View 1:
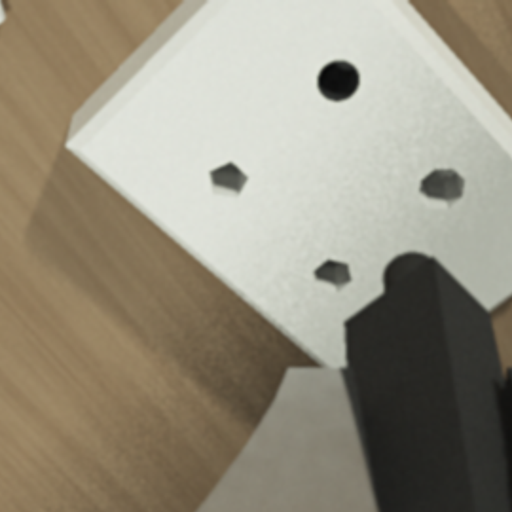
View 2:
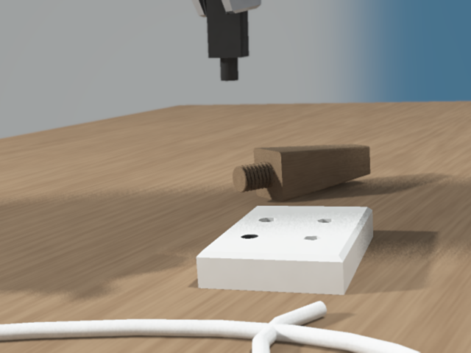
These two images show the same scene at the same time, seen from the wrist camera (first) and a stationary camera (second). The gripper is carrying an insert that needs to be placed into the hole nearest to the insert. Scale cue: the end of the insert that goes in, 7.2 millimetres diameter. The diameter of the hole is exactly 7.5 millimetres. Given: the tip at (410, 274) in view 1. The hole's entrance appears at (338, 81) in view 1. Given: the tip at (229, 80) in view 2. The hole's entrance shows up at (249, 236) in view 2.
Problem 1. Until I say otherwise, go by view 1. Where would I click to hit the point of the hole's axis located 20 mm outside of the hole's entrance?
(347, 134)
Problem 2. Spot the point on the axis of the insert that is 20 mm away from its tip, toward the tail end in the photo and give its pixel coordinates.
(424, 373)
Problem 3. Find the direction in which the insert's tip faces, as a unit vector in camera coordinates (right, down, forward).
[0.04, -0.67, 0.74]
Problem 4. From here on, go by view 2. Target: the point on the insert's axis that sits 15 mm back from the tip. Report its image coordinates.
(228, 42)
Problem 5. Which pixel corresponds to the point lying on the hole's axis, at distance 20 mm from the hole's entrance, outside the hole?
(246, 189)
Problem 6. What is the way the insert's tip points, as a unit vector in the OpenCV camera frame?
[0.03, 0.98, 0.20]
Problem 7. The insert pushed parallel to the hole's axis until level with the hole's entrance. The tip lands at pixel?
(239, 235)
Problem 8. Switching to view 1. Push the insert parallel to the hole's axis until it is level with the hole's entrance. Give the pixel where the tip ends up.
(366, 67)
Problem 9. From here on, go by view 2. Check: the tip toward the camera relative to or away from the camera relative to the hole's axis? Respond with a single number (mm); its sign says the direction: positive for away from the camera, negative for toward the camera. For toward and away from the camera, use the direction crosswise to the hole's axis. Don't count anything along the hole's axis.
+3
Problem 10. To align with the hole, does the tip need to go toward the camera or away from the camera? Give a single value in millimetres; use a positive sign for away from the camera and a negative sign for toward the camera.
-3
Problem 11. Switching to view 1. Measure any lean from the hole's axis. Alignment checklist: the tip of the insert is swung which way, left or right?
right
